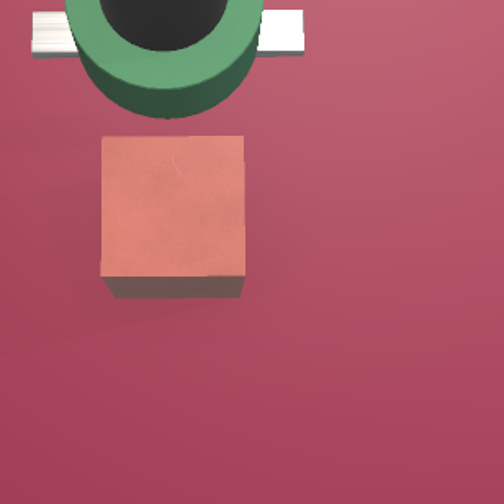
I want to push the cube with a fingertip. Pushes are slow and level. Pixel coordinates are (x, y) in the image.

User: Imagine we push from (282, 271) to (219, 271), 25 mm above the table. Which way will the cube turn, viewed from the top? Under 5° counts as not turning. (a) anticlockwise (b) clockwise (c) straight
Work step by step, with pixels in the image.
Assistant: In the image, it goes mostly left.
The center of mass is at (175, 222).
The push's line passes below the center of mass.
Pushing left, below the center of mass, turns it clockwise.
Answer: b
